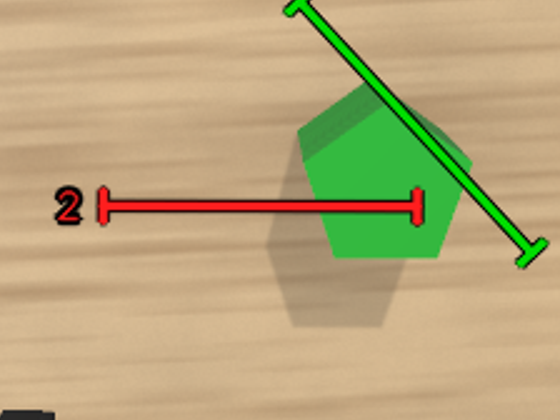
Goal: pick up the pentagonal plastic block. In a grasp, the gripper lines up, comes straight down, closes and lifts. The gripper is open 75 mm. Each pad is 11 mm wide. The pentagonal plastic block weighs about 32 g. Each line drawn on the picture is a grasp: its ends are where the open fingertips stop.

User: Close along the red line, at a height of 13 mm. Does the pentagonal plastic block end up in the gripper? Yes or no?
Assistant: No
